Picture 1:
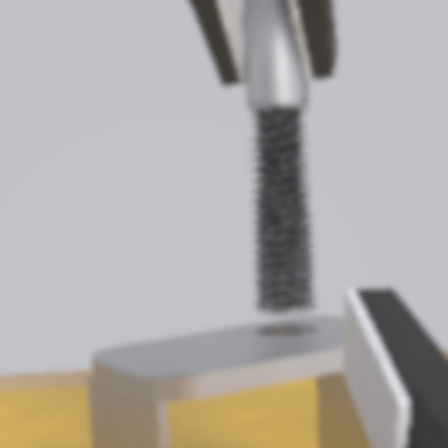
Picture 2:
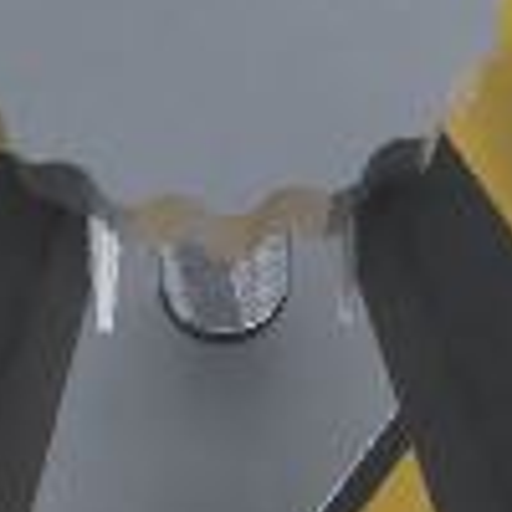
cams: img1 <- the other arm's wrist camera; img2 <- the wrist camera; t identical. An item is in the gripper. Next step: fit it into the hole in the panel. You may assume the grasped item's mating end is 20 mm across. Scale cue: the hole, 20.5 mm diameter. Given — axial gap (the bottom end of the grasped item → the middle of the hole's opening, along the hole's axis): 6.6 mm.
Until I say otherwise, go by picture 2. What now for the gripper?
It's lined up and straight, so guide it straight in.
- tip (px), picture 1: [285, 310]
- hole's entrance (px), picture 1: [286, 330]
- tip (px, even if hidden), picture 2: [223, 270]
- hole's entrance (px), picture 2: [223, 279]
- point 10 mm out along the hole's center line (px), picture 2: [222, 264]
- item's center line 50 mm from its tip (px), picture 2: [220, 177]
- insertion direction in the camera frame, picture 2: [0.01, 0.35, 0.94]
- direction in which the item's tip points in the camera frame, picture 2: [0.01, 0.35, 0.94]
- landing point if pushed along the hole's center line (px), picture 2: [223, 279]
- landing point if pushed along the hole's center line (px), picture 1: [286, 330]
